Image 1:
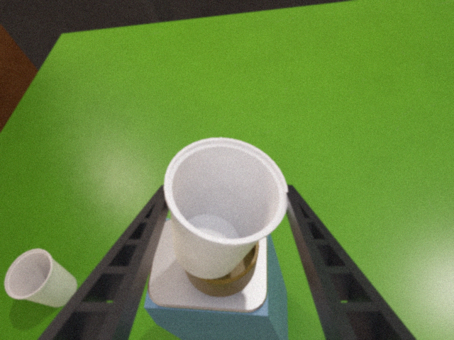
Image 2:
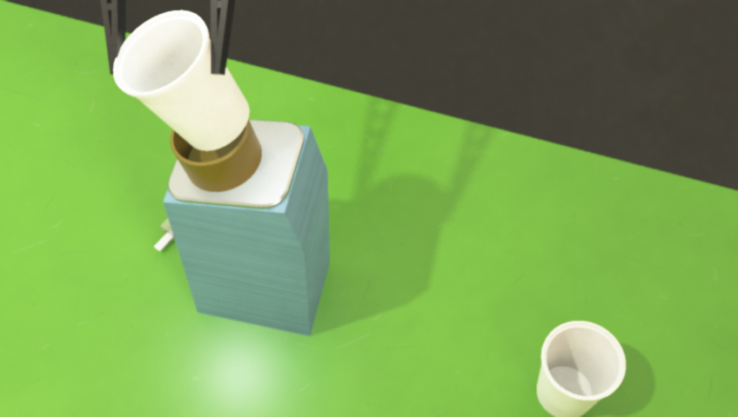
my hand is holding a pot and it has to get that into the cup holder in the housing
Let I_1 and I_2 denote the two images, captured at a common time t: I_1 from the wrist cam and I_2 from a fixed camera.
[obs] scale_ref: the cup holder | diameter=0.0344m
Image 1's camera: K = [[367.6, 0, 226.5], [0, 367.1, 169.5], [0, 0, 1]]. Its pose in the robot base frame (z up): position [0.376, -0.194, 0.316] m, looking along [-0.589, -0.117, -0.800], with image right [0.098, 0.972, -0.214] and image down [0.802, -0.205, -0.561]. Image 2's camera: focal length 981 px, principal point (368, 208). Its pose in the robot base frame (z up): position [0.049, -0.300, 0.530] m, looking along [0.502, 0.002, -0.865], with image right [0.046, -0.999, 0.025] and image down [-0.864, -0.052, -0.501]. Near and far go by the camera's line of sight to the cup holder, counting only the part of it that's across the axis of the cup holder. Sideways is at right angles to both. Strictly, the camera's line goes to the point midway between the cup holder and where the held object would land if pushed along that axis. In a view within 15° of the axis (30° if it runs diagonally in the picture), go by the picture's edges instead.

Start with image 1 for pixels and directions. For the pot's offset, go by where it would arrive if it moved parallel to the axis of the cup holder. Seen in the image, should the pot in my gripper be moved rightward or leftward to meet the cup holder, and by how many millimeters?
Rightward, 5.3 mm
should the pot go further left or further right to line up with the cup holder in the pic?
further right
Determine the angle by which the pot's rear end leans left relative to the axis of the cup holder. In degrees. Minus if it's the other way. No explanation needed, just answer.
-10
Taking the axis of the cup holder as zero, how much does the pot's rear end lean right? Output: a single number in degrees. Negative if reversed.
10
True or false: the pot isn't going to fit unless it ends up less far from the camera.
False
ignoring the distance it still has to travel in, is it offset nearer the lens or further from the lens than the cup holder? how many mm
nearer the lens, 1.9 mm
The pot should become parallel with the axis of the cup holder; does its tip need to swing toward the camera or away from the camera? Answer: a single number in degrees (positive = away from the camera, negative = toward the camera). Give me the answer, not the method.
1
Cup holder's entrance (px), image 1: (219, 243)
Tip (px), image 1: (208, 244)
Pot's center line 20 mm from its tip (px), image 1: (214, 224)
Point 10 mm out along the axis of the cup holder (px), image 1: (219, 235)
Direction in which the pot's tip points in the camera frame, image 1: [-0.18, 0.58, 0.80]
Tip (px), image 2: (217, 121)
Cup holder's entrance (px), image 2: (209, 131)
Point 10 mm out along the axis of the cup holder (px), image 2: (202, 118)
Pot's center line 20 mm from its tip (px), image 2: (195, 94)
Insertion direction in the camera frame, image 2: [0.19, 0.53, 0.83]
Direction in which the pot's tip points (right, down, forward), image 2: [0.36, 0.50, 0.78]
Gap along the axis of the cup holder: 4.8 mm
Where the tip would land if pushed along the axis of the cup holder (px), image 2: (220, 127)
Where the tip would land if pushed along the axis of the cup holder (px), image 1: (208, 248)
